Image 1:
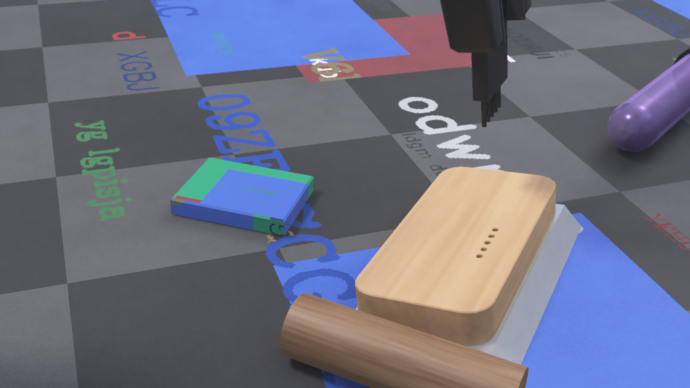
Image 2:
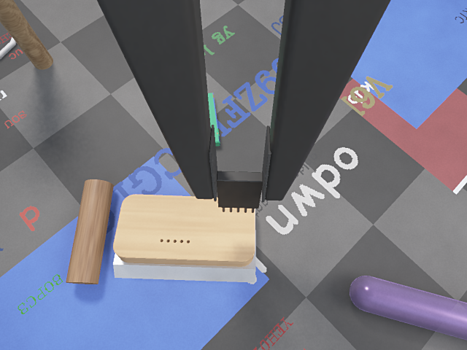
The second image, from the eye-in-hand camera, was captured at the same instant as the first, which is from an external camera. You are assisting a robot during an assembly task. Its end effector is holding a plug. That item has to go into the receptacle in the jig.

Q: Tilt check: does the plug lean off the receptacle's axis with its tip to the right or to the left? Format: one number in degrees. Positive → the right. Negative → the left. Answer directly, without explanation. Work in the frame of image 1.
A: 0
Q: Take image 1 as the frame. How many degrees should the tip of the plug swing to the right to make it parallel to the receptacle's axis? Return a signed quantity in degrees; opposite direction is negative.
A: 0
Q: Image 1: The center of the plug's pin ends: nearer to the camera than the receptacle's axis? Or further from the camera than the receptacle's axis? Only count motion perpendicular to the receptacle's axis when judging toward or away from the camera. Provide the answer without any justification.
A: further
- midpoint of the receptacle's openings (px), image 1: (487, 242)
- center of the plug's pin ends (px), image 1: (491, 116)
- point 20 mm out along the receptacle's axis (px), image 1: (485, 175)
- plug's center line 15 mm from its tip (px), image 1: (490, 67)
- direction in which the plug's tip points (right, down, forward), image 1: [0.11, 0.87, 0.48]
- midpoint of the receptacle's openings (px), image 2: (174, 241)
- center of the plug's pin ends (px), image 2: (238, 211)
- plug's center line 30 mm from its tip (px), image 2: (239, 181)
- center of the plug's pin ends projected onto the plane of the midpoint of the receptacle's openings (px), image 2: (236, 228)
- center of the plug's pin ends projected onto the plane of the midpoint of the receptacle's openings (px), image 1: (493, 185)
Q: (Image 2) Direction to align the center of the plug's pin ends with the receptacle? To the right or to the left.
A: left
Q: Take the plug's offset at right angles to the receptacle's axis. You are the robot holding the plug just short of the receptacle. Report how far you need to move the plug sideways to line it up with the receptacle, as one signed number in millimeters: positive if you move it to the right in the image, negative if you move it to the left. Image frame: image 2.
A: -33.1 mm
